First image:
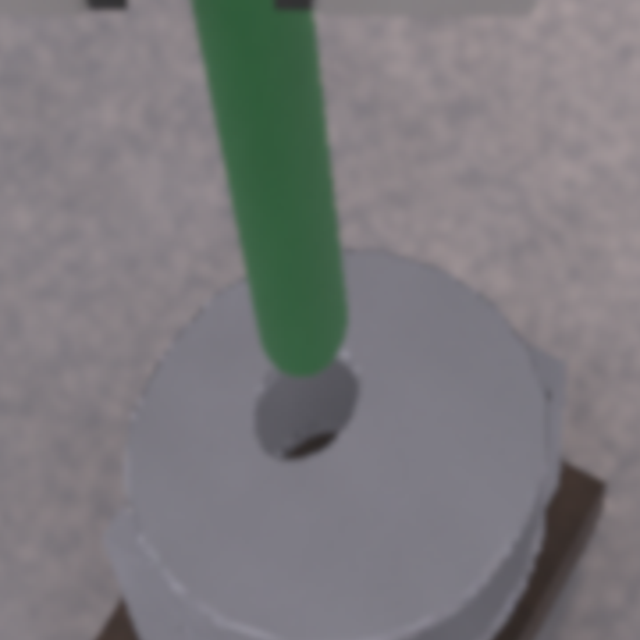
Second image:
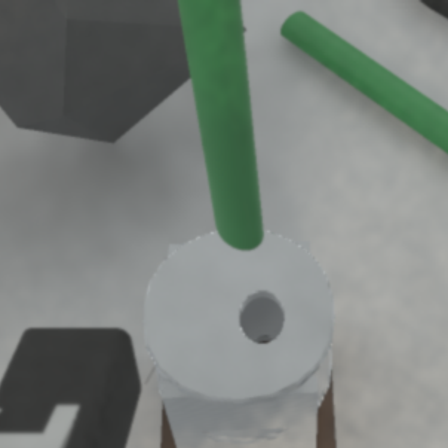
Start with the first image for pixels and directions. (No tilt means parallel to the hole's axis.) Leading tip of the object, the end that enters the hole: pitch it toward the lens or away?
Toward the lens
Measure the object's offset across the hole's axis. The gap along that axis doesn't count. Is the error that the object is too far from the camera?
No
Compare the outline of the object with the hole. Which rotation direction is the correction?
Clockwise
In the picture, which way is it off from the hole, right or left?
right
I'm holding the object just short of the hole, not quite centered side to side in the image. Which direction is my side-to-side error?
Rightward.
